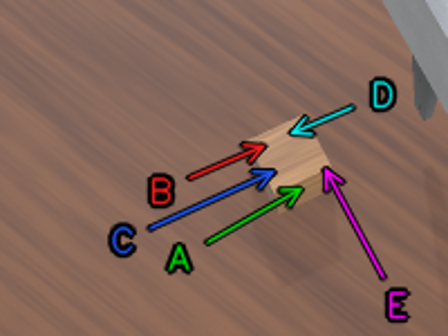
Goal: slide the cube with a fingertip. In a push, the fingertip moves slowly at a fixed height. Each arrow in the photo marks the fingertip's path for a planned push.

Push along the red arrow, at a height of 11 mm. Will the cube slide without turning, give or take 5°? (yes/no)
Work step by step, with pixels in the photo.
The push goes from (189, 178) to (263, 146).
In the photo, it goes mostly right.
The center of mass is at (290, 164).
The push's line passes above the center of mass.
Pushing right, above the center of mass, turns it clockwise.
Answer: no
